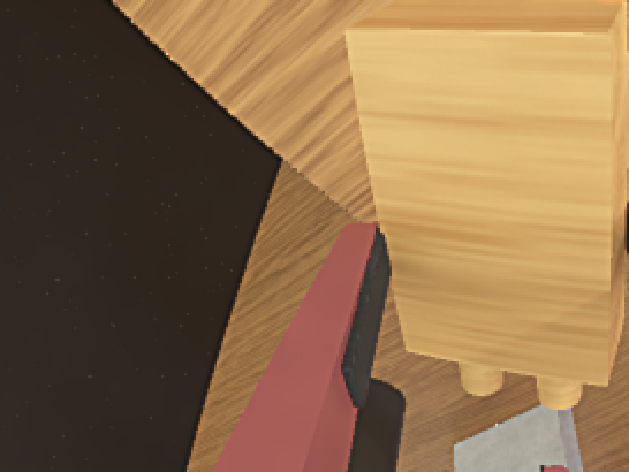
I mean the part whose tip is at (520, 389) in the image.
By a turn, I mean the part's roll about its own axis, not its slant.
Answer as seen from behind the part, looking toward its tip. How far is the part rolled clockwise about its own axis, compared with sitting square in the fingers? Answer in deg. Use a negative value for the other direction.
19
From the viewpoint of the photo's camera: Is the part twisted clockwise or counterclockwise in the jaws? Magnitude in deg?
Clockwise, 19°
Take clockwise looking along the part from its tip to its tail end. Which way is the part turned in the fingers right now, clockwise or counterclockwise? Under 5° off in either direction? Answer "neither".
Counterclockwise
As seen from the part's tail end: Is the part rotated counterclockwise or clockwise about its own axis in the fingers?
Clockwise
